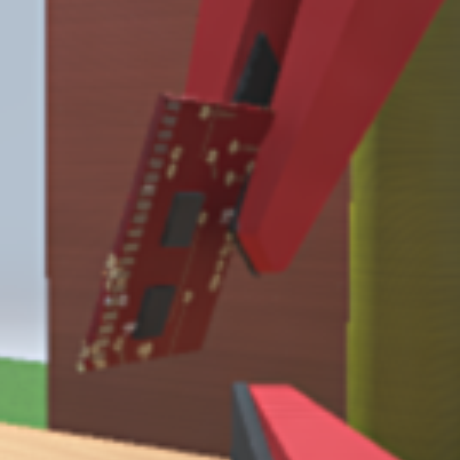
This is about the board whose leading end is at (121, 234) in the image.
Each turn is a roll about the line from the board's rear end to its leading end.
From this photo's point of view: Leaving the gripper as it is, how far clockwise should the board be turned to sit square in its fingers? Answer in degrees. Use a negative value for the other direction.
-18.2

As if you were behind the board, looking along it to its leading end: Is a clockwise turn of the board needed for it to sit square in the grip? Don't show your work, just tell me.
yes
